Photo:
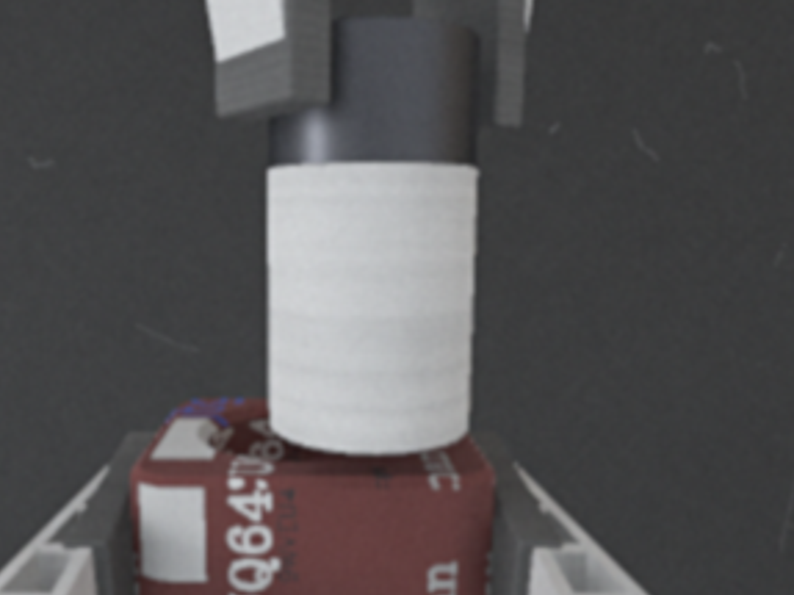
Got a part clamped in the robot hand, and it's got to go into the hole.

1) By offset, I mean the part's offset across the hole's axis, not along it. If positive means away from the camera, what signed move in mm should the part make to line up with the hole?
+16 mm
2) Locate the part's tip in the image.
(368, 422)
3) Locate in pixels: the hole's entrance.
(297, 428)
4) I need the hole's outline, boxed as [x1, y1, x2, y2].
[207, 405, 386, 457]
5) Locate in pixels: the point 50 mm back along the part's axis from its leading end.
(371, 117)
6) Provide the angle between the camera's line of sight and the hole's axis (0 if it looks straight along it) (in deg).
73°
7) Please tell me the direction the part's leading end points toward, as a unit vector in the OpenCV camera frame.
[0.00, 0.99, 0.15]
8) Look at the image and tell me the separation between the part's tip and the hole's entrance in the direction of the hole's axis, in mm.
6 mm
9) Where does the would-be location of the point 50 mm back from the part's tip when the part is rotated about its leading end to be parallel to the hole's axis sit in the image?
(371, 117)
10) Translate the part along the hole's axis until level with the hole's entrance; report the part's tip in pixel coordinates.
(367, 457)
